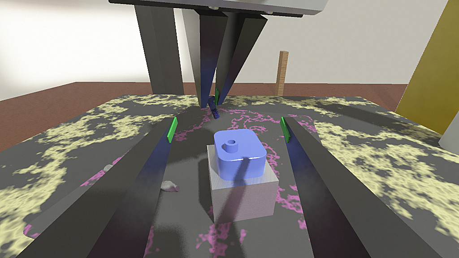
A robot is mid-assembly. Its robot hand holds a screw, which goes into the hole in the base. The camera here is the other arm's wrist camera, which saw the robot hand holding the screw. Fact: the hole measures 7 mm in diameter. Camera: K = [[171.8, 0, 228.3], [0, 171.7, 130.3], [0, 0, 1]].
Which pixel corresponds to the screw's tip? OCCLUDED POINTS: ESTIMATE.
(217, 117)
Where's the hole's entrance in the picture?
(231, 141)
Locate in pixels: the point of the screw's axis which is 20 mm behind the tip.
(209, 99)
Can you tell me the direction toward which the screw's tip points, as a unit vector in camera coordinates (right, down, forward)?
[0.33, 0.84, 0.43]
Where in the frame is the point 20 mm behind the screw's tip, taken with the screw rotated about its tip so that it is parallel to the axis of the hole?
(216, 97)
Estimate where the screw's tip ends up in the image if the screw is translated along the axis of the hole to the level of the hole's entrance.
(217, 128)
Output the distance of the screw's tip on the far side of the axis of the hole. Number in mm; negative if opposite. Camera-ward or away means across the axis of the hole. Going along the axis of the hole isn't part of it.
26
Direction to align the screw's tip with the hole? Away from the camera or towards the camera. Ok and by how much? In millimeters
towards, 26 mm
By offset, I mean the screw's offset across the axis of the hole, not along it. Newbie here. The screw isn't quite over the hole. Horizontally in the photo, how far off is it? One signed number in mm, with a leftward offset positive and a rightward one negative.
+13 mm
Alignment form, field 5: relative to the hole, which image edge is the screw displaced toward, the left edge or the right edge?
Left edge
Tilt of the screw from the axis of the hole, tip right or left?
right
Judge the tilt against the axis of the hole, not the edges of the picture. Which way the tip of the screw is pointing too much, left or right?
It points too much to the right.
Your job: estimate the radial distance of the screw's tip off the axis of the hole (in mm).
29 mm
